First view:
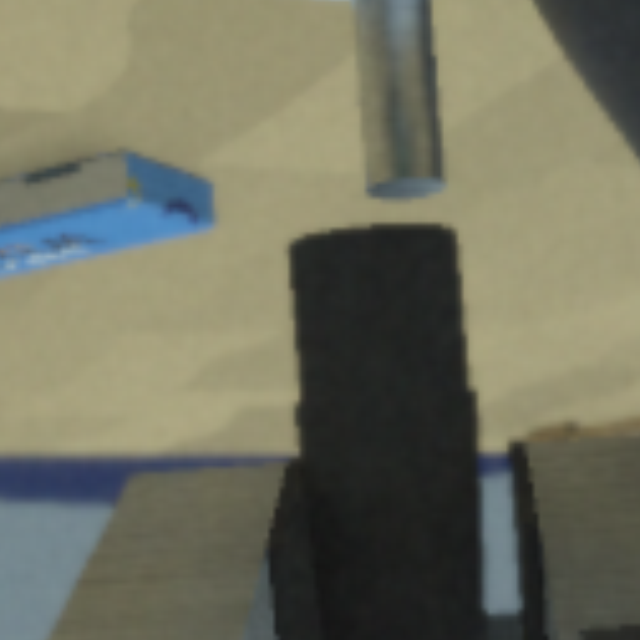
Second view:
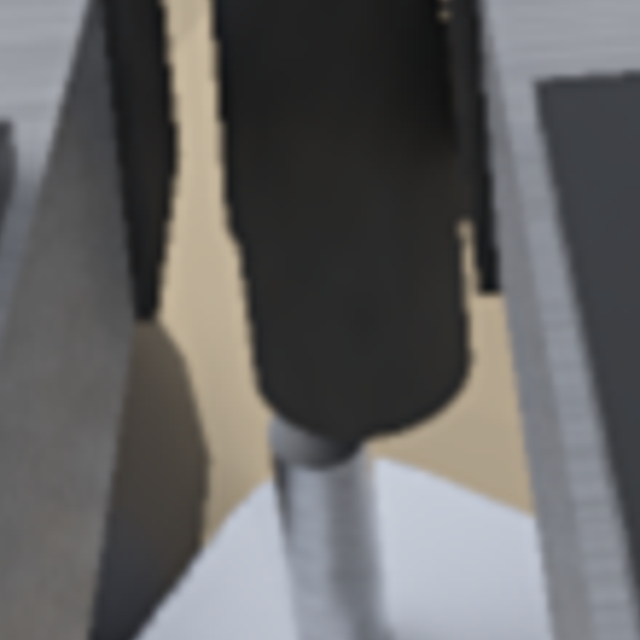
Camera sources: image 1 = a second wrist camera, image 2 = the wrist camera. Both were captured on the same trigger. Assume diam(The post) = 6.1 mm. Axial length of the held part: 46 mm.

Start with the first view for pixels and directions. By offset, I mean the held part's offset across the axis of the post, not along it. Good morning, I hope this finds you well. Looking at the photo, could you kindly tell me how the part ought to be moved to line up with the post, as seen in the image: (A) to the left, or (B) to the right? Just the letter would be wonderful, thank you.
B
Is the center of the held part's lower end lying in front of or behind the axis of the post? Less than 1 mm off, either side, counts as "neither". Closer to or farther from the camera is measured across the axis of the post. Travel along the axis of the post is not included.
behind
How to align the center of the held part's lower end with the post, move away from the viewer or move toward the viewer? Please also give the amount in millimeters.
2 mm toward
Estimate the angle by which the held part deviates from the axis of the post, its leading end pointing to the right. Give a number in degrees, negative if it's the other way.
0
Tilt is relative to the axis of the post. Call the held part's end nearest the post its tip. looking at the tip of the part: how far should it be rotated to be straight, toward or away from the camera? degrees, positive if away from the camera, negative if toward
+6°
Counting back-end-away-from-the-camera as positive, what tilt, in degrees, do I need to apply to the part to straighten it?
-6 degrees
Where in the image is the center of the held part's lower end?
(372, 236)
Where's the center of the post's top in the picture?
(406, 189)
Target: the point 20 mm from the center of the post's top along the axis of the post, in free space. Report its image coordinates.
(426, 450)
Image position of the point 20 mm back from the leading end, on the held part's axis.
(393, 498)
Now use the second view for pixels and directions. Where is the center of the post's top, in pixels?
(318, 429)
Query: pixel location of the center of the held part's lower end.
(362, 366)
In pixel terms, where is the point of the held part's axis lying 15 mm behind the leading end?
(342, 165)
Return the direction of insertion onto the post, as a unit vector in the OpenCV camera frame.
[0.08, 0.80, 0.59]
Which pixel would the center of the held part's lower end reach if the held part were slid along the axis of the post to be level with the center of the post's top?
(366, 401)
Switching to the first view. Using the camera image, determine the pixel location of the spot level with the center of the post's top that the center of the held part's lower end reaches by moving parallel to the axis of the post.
(369, 199)
